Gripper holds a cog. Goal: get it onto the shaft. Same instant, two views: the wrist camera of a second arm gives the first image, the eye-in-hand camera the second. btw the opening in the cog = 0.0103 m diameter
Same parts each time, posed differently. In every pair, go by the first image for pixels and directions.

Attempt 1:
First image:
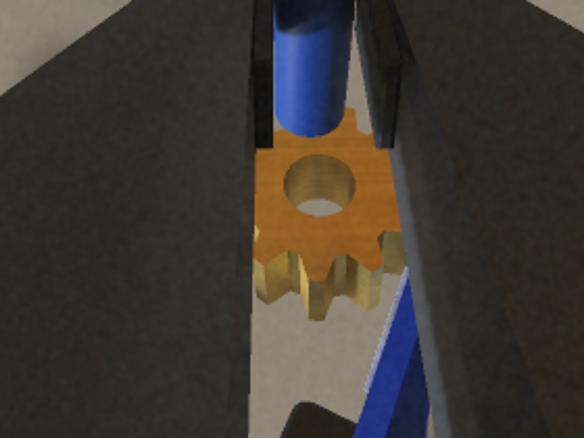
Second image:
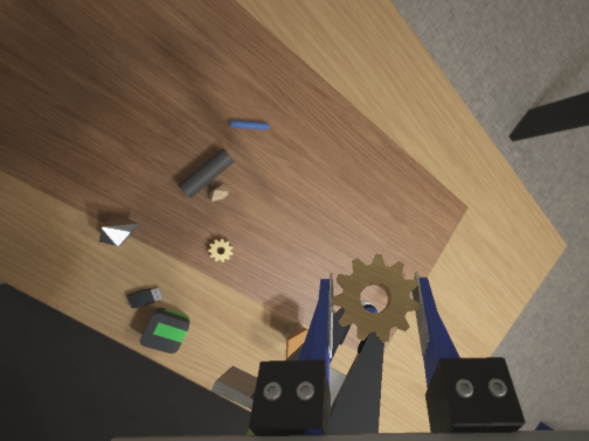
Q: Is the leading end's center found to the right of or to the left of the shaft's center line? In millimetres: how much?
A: 2 mm right

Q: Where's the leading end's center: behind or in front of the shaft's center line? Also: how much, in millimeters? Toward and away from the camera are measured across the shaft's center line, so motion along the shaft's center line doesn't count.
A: 5 mm behind

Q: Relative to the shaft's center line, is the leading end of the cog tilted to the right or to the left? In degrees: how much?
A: 2° left

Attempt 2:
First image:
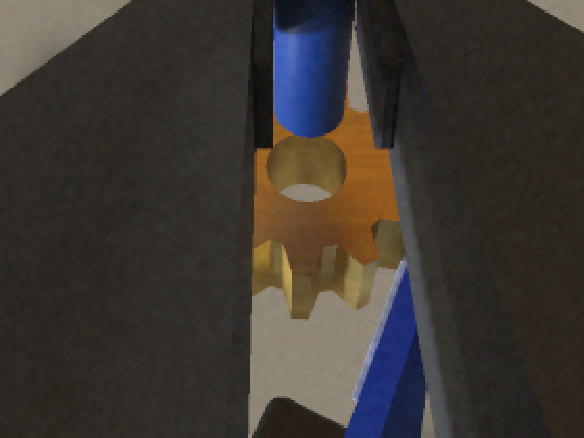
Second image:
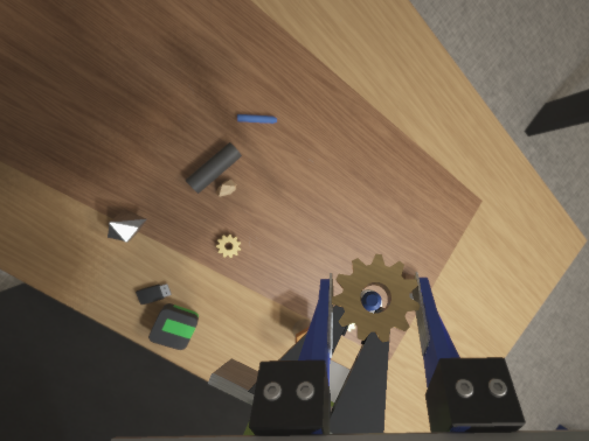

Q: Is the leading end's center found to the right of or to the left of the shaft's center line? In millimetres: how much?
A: 0 mm

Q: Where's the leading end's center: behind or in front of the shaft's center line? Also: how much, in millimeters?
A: 0 mm

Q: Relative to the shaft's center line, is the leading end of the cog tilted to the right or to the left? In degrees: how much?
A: 0°

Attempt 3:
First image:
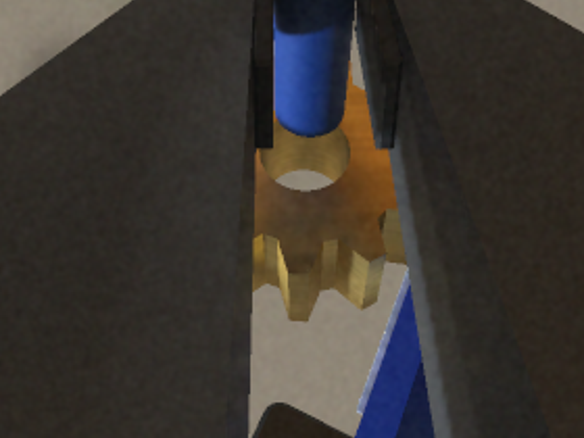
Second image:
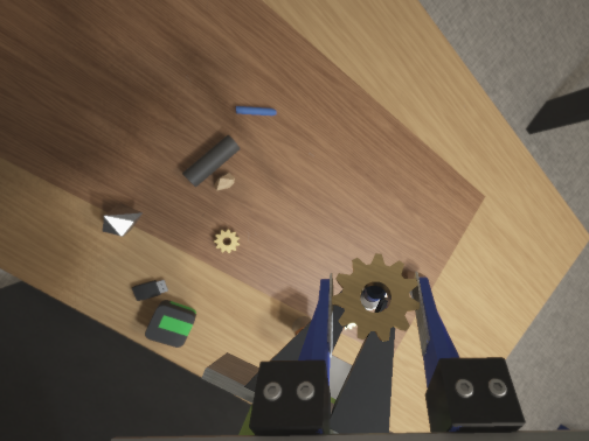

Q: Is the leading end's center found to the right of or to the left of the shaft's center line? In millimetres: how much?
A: 0 mm

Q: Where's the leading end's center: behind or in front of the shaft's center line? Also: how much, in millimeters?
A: 4 mm in front

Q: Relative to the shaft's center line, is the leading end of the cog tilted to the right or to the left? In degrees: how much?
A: 1° left

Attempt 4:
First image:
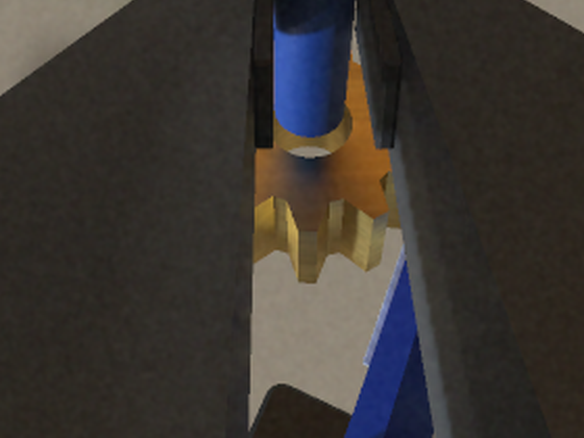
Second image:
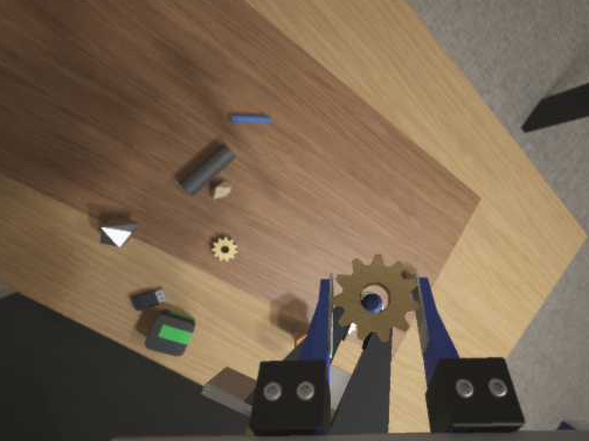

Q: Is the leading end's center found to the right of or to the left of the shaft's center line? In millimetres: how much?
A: 0 mm

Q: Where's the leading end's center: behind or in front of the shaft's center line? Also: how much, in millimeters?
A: 1 mm behind

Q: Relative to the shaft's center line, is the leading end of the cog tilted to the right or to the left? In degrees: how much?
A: 1° left
